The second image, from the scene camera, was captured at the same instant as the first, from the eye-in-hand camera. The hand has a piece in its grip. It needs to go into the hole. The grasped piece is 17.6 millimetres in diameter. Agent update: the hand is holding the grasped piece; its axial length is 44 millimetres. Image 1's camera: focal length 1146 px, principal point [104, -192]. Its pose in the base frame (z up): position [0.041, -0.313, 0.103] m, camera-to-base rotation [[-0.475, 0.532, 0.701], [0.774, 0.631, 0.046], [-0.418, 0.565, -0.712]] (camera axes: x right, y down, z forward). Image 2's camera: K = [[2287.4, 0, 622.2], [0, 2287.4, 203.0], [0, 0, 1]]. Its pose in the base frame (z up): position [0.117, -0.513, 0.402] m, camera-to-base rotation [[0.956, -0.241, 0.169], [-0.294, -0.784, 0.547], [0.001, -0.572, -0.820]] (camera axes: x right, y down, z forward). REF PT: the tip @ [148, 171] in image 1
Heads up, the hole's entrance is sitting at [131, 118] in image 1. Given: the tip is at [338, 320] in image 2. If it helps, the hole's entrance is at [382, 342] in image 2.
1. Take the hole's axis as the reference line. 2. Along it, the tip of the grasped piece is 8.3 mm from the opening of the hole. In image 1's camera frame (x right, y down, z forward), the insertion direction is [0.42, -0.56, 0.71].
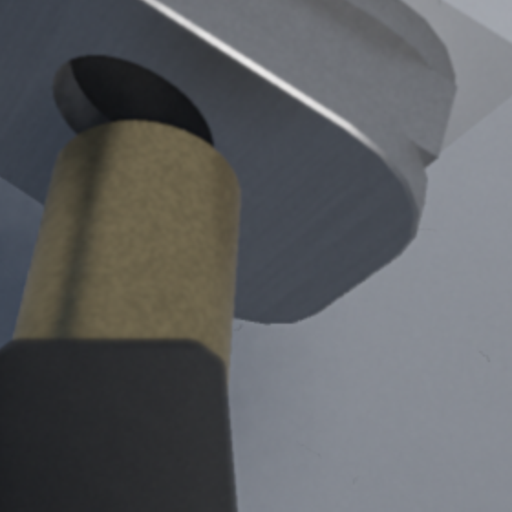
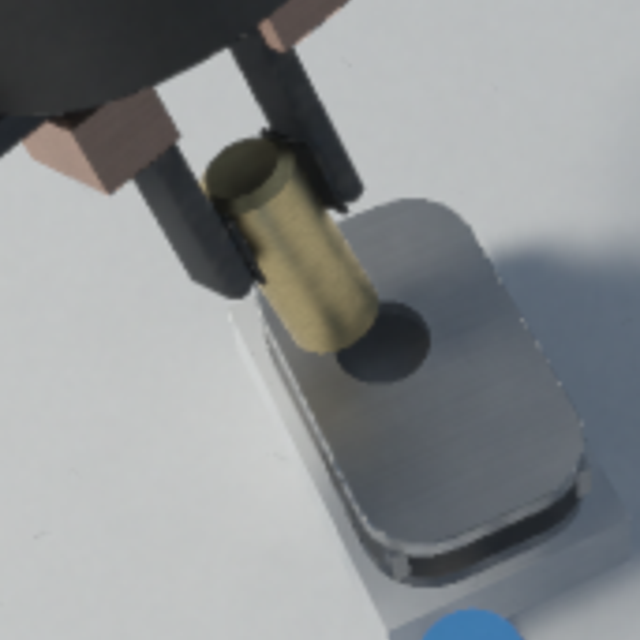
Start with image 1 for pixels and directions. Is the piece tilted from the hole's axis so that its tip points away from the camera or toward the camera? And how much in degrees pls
11° away
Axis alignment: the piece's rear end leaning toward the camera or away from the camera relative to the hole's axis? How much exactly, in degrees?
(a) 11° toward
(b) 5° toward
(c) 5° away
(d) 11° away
a
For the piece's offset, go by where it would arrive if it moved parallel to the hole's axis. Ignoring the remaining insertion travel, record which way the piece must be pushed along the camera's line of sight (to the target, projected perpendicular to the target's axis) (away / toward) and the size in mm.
Away, 6.3 mm
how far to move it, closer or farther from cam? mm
farther, 6.3 mm
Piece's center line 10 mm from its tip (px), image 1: [134, 262]
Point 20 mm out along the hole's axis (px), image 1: [43, 284]
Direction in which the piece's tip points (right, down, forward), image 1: [0.15, -0.52, 0.84]
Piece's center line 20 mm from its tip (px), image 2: [296, 254]
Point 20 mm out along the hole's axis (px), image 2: [372, 284]
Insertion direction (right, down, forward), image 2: [0.00, 0.57, 0.82]
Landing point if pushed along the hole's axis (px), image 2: [342, 343]
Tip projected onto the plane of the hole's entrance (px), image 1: [180, 106]
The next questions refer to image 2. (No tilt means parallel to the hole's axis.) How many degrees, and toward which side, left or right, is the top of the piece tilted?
15 degrees, left
